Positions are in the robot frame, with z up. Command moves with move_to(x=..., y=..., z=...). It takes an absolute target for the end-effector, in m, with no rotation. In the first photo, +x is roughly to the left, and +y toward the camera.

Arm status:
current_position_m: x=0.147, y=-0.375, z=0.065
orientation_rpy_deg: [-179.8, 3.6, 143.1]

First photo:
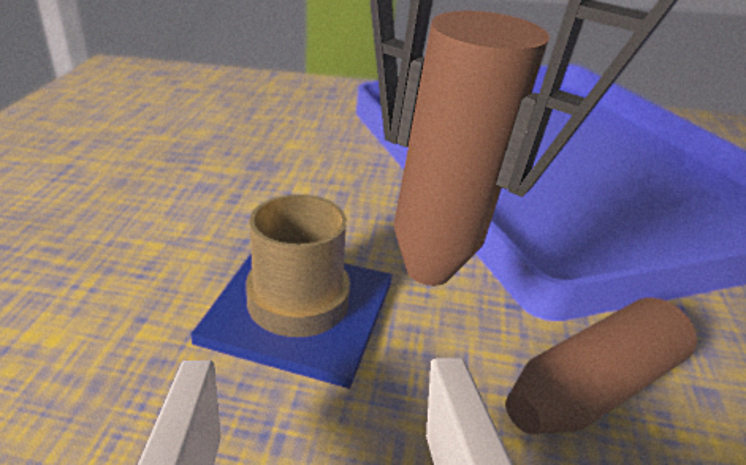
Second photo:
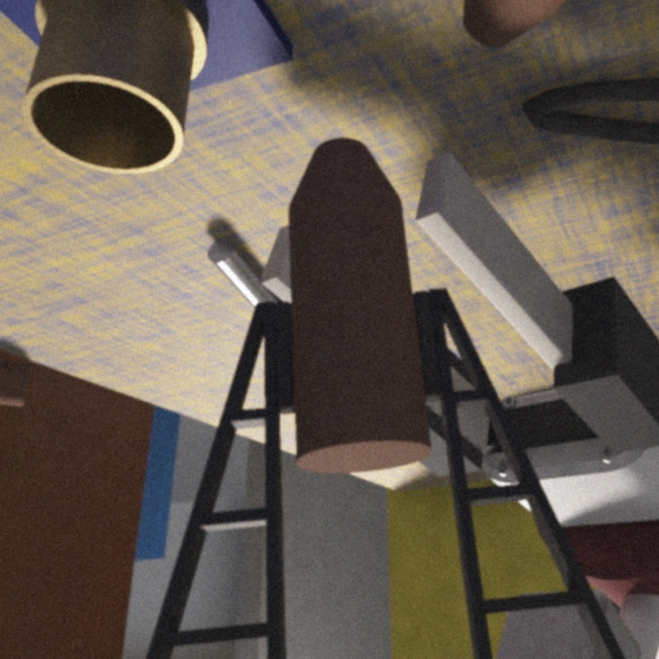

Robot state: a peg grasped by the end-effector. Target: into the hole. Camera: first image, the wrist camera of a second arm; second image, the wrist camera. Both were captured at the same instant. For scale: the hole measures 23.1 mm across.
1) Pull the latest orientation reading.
[-179.8, 3.6, 143.1]
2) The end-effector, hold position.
move_to(x=0.147, y=-0.375, z=0.065)
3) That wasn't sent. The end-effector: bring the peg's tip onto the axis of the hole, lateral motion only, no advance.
move_to(x=0.178, y=-0.401, z=0.065)
